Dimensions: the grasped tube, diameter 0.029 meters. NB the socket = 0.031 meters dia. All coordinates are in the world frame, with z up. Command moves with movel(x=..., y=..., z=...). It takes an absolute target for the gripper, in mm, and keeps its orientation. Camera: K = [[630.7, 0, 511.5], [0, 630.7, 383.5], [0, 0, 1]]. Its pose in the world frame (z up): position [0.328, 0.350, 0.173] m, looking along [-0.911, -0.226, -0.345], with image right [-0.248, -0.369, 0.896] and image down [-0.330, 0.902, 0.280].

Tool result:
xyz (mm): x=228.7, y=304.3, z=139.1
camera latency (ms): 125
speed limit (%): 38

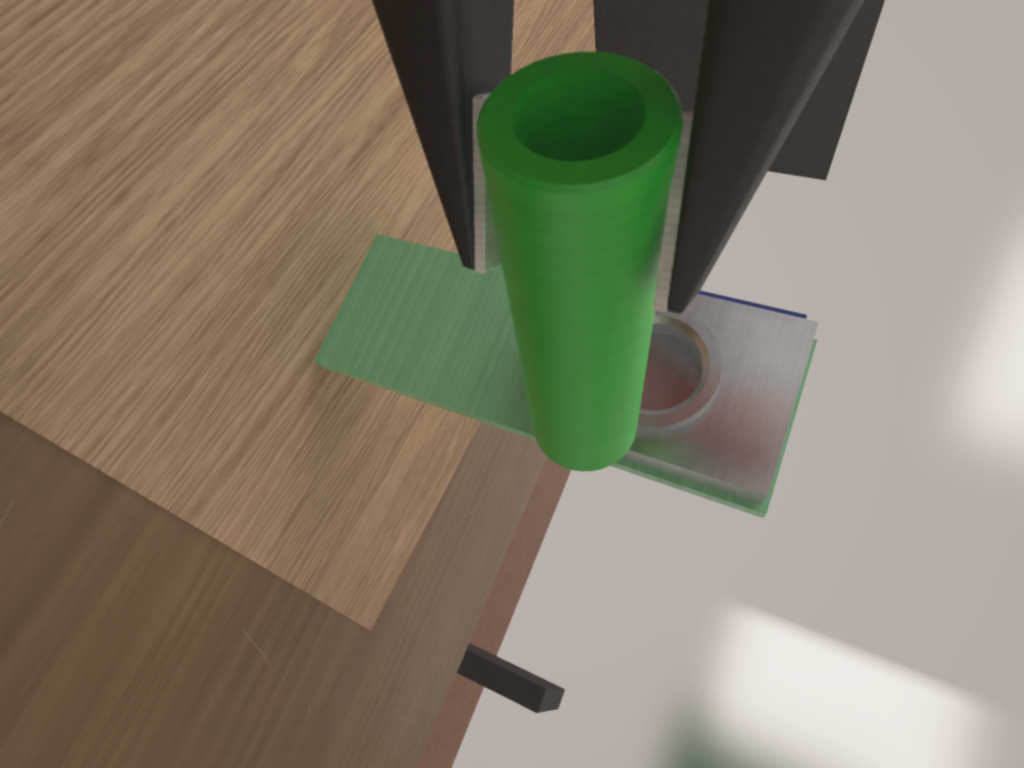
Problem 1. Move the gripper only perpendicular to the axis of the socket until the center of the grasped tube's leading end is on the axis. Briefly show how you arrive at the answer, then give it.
Now at x=228.7, y=304.3, z=139.1
Move by x=0.0, y=-31.9, z=8.7
x: 228.7 + 0.0 = 228.7
y: 304.3 - 31.9 = 272.4
z: 139.1 + 8.7 = 147.8
Final answer: movel(x=228.7, y=272.4, z=147.8)
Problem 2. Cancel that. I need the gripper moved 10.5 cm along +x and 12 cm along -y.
movel(x=333.7, y=184.3, z=139.1)
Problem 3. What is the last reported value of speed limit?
38%
